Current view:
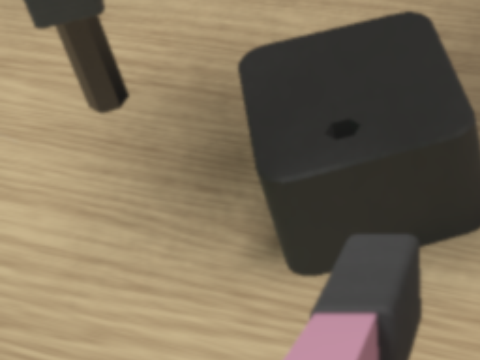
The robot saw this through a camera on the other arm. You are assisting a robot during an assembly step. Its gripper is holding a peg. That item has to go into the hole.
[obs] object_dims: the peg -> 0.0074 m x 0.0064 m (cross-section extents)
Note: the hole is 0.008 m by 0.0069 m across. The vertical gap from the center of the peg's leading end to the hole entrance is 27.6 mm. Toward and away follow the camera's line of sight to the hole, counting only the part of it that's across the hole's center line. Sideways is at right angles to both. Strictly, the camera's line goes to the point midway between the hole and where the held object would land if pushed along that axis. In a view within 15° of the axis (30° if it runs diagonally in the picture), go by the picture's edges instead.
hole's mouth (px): [342, 129]
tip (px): [110, 103]
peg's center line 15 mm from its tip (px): [82, 36]
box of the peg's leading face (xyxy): [93, 94, 126, 113]
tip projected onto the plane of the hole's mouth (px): [154, 216]
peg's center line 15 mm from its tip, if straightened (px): [83, 34]
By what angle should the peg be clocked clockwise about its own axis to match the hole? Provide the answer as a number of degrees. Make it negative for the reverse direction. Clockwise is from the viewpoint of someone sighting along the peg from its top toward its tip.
3
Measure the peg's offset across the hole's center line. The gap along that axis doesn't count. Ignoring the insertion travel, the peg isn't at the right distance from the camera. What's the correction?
Move it farther from the camera.
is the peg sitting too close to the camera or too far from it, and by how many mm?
too close to the camera, 10.6 mm
